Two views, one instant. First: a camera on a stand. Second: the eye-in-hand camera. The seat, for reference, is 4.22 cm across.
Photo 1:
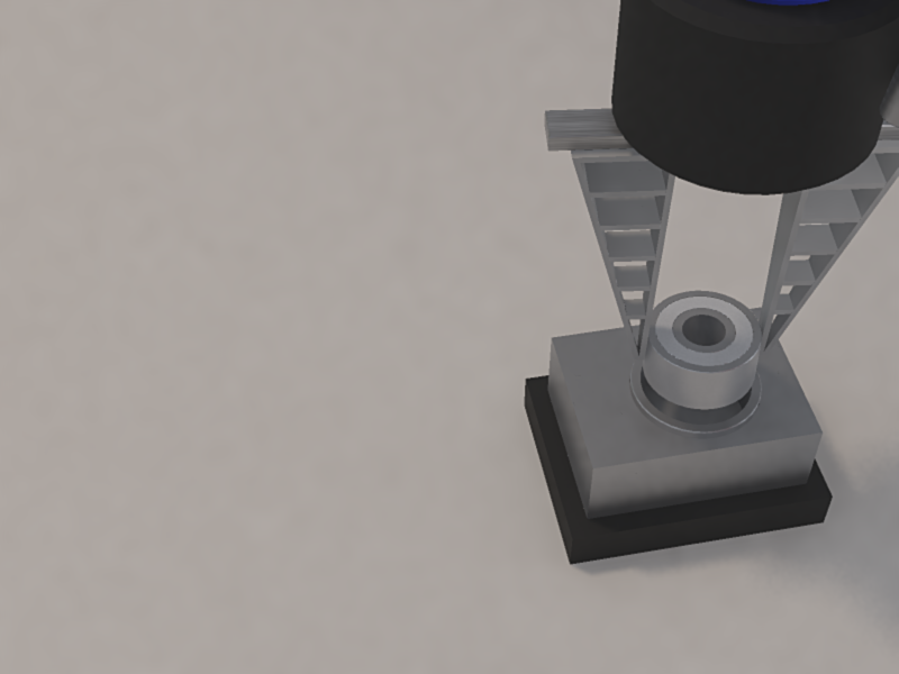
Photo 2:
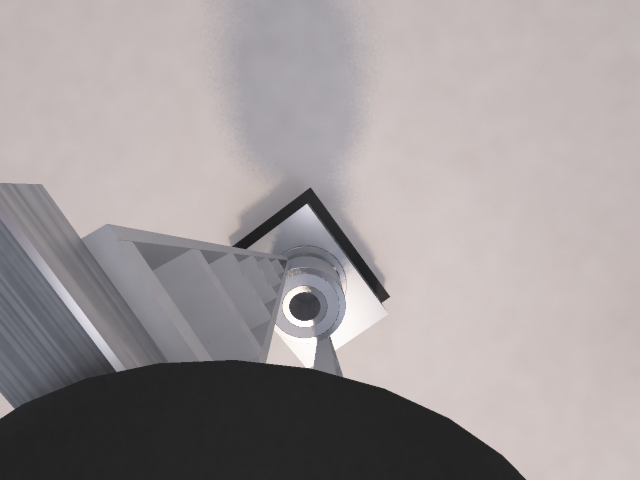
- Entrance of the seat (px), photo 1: [695, 381]
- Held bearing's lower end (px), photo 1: [698, 366]
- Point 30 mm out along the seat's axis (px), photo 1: [706, 328]
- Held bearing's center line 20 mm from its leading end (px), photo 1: [703, 330]
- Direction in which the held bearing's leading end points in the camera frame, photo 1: [0.04, 0.69, 0.73]
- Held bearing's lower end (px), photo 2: [306, 290]
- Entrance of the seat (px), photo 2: [306, 285]
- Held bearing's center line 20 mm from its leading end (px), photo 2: [304, 306]
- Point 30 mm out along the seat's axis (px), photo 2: [304, 306]
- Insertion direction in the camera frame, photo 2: [-0.02, -0.17, 0.99]
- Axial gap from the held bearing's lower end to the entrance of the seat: 0.0085 m
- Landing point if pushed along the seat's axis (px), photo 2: [306, 285]
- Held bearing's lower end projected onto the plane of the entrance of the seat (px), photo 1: [695, 381]

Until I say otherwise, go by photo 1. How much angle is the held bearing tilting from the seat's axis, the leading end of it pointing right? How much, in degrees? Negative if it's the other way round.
2

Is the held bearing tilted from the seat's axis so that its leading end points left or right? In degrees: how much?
Right, 2°
